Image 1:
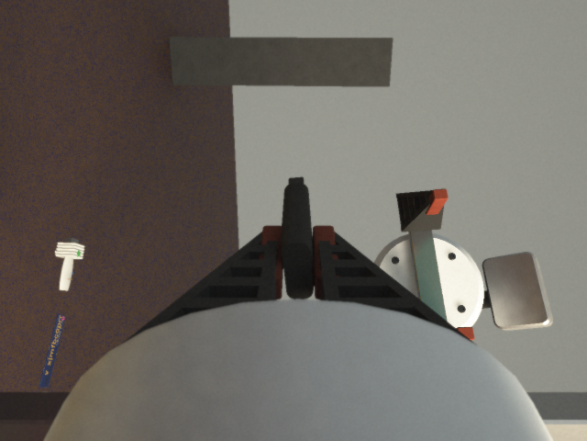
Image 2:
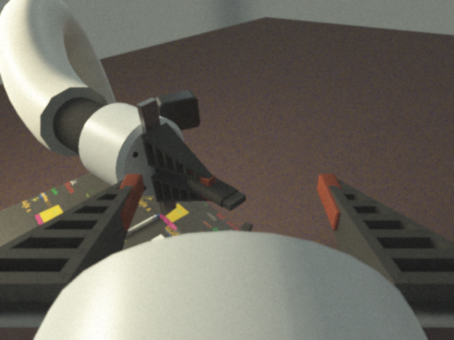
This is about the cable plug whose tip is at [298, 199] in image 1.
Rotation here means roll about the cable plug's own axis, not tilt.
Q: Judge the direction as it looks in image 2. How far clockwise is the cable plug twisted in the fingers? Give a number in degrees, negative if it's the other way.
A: +5
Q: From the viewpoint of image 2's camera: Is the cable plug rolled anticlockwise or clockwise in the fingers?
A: clockwise
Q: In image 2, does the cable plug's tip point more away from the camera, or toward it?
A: toward
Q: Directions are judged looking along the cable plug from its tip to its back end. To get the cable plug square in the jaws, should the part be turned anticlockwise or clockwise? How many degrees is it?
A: anticlockwise, 5 degrees
